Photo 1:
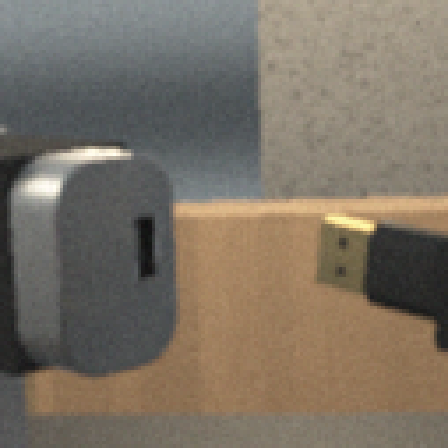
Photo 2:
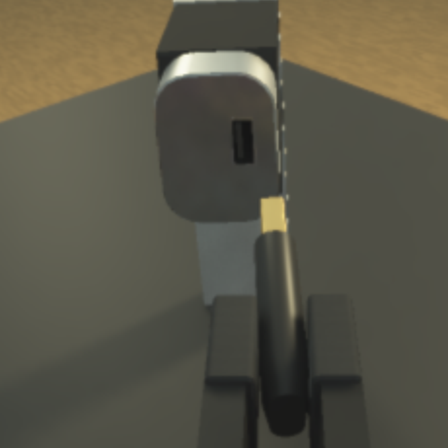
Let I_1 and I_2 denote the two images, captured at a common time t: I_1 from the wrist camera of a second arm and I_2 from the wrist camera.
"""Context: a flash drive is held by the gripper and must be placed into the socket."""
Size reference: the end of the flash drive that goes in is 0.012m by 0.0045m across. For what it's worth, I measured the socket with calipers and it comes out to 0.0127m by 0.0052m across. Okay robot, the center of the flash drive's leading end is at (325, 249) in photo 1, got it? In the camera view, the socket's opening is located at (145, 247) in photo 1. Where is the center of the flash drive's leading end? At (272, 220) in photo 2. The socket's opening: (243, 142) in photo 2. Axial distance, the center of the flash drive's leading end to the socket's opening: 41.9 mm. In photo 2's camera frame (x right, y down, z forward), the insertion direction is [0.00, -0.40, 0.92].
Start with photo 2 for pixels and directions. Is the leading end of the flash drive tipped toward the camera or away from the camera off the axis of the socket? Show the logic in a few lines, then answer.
If it were straight, the flash drive would be seen about 33° from end-on
It's seen about 38° from end-on
Its rear end leans 38 - 33 = 5° away from the camera, so its leading end points toward the camera
Answer: Toward

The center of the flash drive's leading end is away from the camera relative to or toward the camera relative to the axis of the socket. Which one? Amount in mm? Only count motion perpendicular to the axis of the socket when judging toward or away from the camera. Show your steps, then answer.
Photo 2: leading end at (272, 220), socket at (243, 142)
Photo 1: leading end at (325, 249), socket at (145, 247)
Let g be the gap along the axis, d the offset away from photo 2's camera, and s the offset to the right in photo 2
s ≈ 7.4 mm
In photo 2 it looks 15.6 mm out along the axis: 0.46 g + 0.89 d - 0.04 s = 15.6
In photo 1 it looks 32.7 mm out along the axis: 0.66 g + 0.12 d + 0.74 s = 32.7
Solving: g = 41.9 mm, d = -3.8 mm
Answer: 3.8 mm toward

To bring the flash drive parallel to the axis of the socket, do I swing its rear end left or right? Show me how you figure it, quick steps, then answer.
Leading end at (272, 220)
50 mm back along its center line: (287, 415)
If it were straight, that would be at (270, 395)
The difference has a component of 18.0 px right
At about 6.47 px/mm, that's 18.0 / 6.47 = 2.8 mm
Its rear end leans asin(2.8 / 50) = 3° that way, so its leading end points left
Answer: Left

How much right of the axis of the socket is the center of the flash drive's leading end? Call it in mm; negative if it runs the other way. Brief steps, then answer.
Leading end at (272, 220), socket at (243, 142)
Gap along the axis ≈ 41.9 mm
Pushed straight in, it lands at (272, 130)
Its miss has a component of 29.2 px right
Scale that way ≈ 3.95 px/mm
Offset = 29.2 / 3.95 = 7.4 mm
Answer: 7.4
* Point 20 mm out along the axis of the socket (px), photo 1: (213, 258)
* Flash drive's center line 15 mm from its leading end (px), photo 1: (391, 265)
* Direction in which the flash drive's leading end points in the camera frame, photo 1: [-0.70, -0.23, 0.68]
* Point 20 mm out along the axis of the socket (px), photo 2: (239, 181)
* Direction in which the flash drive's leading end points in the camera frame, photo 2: [-0.05, -0.49, 0.87]
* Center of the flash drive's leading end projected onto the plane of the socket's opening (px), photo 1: (173, 228)

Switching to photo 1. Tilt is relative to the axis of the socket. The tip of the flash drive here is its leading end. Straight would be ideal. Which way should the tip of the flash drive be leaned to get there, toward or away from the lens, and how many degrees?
Away from the lens, 4°

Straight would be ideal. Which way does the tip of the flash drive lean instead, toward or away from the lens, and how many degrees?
Toward the lens, 4°
